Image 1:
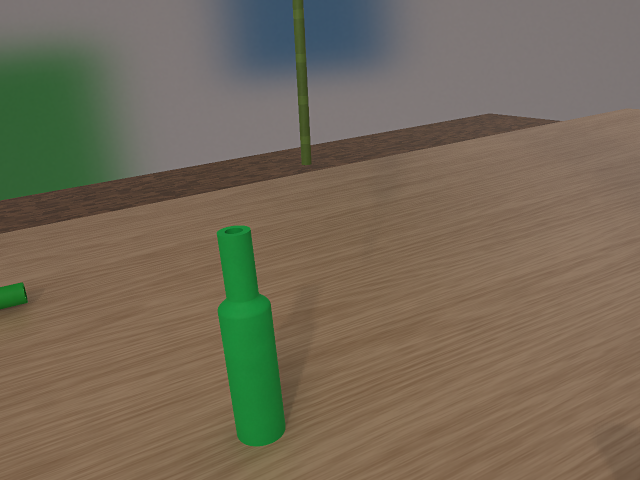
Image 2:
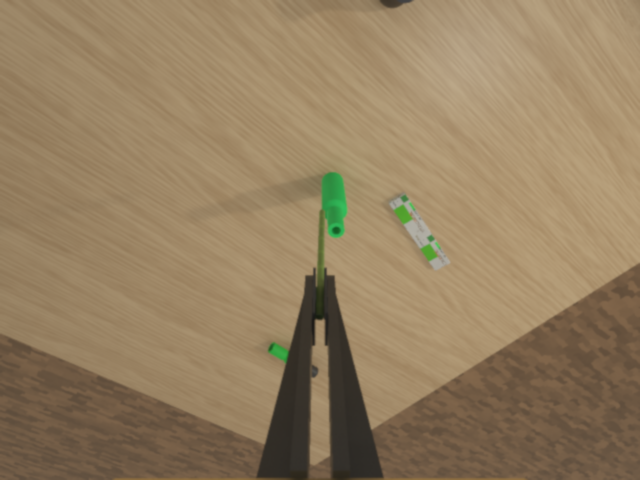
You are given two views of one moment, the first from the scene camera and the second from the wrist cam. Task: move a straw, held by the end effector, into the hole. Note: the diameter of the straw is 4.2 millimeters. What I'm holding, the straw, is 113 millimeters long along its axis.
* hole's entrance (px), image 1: (233, 230)
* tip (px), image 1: (306, 164)
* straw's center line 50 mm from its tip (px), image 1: (299, 36)
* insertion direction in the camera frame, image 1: [0.08, 0.94, 0.34]
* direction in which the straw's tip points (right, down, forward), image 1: [0.05, 0.94, 0.34]
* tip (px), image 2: (322, 211)
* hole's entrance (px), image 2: (336, 230)
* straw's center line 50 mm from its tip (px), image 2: (321, 247)
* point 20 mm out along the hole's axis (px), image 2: (337, 243)
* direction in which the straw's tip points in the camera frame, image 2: [0.02, -0.50, 0.86]
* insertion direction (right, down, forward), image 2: [0.00, -0.53, 0.85]
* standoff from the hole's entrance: 26.9 mm
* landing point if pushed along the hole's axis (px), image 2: (321, 196)
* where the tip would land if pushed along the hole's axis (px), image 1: (312, 225)

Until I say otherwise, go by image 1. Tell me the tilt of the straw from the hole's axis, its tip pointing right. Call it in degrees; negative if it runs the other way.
-2

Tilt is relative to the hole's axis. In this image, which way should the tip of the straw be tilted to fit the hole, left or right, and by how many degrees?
Right, 2 degrees

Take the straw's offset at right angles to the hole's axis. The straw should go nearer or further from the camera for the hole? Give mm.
Further, 4.5 mm.

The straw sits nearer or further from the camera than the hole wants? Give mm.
Nearer, 4.5 mm.

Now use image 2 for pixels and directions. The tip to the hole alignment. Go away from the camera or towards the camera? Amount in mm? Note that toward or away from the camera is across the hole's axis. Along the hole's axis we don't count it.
away, 32.6 mm

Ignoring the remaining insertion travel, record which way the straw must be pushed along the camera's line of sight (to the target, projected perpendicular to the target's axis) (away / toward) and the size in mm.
Away, 32.6 mm

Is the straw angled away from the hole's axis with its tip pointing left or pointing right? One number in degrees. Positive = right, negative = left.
+1
